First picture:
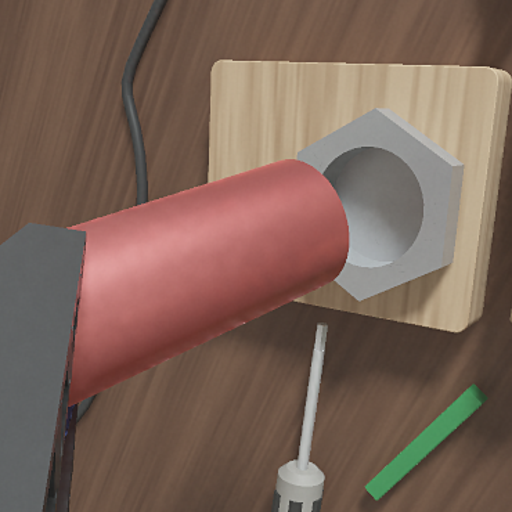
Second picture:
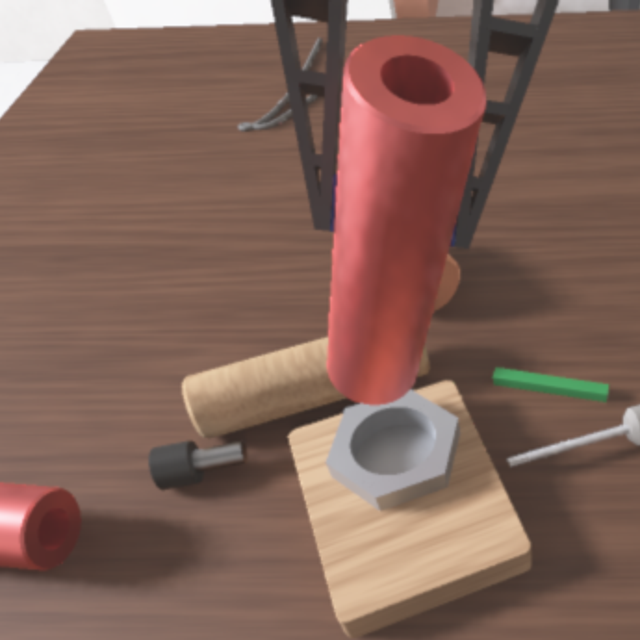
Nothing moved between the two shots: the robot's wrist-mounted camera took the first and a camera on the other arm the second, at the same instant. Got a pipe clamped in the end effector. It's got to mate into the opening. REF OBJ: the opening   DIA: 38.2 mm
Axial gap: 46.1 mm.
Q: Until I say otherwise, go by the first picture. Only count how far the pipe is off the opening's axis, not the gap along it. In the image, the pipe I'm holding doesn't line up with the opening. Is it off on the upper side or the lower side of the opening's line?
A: lower
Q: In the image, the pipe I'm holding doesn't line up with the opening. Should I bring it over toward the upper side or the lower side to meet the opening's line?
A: upper
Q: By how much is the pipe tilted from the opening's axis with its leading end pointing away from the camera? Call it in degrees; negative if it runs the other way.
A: -18
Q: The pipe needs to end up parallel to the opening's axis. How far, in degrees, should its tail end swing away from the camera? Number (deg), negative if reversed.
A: -18
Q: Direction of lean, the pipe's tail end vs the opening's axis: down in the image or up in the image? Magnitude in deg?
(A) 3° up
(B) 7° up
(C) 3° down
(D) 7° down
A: D
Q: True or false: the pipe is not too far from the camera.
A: True
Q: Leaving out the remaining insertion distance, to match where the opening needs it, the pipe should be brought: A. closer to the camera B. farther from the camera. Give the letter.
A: B
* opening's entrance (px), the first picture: (366,208)
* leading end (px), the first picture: (299,224)
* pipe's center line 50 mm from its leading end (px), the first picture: (148,284)
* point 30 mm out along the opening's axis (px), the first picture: (322,216)
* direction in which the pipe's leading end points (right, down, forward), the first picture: [0.71, -0.36, 0.60]
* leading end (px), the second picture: (372,366)
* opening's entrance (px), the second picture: (393,439)
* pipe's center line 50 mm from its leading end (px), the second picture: (385,287)
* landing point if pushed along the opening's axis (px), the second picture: (392,437)
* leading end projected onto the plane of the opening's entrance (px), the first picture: (371,209)
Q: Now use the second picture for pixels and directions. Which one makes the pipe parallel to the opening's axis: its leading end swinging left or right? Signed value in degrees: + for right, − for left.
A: 13
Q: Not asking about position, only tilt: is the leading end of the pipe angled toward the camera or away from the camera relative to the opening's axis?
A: away
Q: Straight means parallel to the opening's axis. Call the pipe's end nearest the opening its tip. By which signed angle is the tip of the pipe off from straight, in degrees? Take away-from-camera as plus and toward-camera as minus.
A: +14°
